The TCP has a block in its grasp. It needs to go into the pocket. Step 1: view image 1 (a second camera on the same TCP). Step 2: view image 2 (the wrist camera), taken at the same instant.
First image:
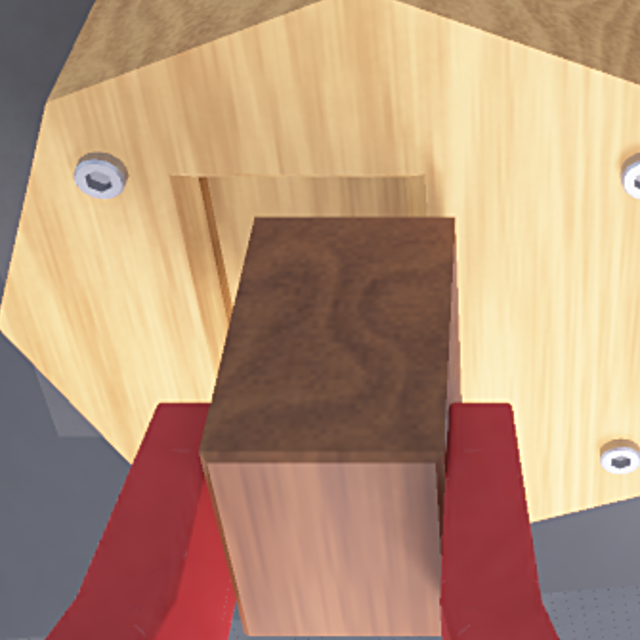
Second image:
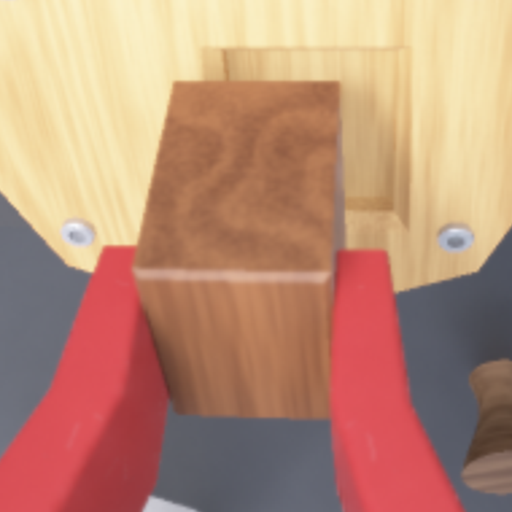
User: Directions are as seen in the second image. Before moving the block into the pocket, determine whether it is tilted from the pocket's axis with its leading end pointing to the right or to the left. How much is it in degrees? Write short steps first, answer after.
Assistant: Leading end at x=265, y=159
20 mm back along its center line: x=250, y=294
If it were straight, that would be at x=250, y=294
The difference has a component of 0.0 px to the left
At about 9.56 px/mm, that's 0.0 / 9.56 = 0.0 mm
Its tail end leans asin(0.0 / 20) = 0° that way
Answer: 0°
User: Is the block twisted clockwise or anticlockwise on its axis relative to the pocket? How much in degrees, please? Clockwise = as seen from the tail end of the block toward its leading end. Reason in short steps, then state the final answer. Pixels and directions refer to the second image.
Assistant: Across its leading end, its midline runs from x=193, y=159 to x=338, y=160
Matched to the pocket, that would run from x=193, y=159 to x=338, y=160
So it's rolled about 0°
Answer: 0°
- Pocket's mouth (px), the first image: x=313, y=292
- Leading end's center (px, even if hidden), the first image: x=365, y=309
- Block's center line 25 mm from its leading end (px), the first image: x=339, y=527
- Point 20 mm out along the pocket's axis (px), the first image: x=285, y=455
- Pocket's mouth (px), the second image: x=312, y=147
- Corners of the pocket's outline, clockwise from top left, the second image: x=219, y=61, x=395, y=61, x=393, y=222, x=241, y=221
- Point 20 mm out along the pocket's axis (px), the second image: x=302, y=279
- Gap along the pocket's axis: 2.2 mm
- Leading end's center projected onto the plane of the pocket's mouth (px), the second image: x=266, y=146
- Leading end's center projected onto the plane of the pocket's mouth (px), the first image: x=367, y=293
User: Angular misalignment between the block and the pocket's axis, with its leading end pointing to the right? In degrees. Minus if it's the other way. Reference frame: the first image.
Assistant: 0
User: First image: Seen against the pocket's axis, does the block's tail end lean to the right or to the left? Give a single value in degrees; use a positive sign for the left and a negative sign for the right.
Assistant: 0
